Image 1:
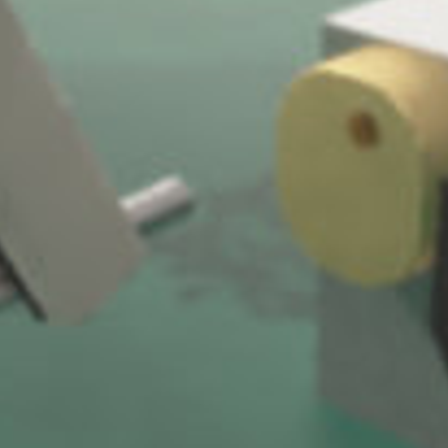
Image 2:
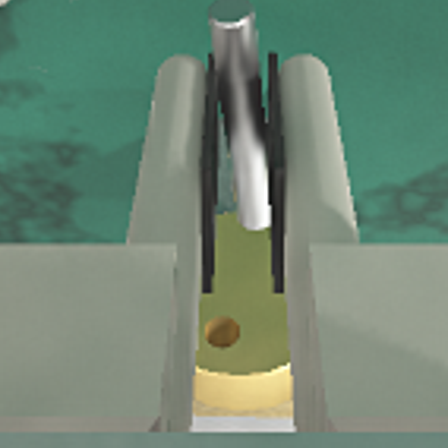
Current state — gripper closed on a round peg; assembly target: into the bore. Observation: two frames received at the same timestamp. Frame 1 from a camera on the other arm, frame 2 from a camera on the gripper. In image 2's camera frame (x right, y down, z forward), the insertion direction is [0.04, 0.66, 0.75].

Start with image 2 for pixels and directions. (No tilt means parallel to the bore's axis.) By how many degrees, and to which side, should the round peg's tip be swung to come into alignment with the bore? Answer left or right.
2 degrees, left

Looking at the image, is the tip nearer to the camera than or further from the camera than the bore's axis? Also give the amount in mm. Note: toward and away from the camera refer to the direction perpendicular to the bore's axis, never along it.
1.8 mm further

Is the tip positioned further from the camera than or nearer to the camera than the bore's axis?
Further

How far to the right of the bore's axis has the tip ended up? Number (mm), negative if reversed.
6.7

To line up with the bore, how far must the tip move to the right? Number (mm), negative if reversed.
-6.7
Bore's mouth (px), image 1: (363, 130)
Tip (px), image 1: (181, 198)
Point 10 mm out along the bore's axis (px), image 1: (315, 151)
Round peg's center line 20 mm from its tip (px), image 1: (70, 251)
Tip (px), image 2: (255, 215)
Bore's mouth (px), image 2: (222, 331)
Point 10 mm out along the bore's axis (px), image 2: (218, 299)
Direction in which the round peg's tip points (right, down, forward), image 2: [0.08, 0.67, 0.74]
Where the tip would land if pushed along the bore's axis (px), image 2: (262, 318)
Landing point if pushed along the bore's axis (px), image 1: (328, 136)
